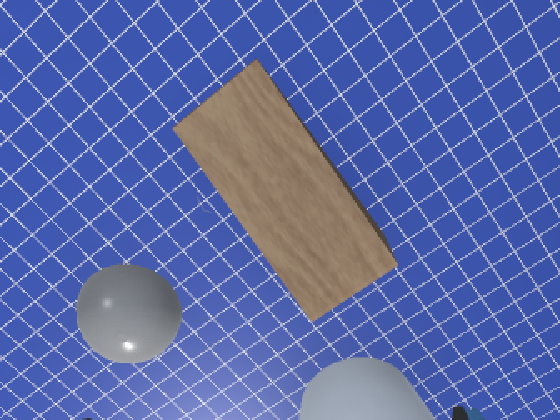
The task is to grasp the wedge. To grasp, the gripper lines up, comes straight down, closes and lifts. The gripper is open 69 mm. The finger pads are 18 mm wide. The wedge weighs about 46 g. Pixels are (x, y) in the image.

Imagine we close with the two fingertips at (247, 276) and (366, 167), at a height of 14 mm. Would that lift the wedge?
Yes
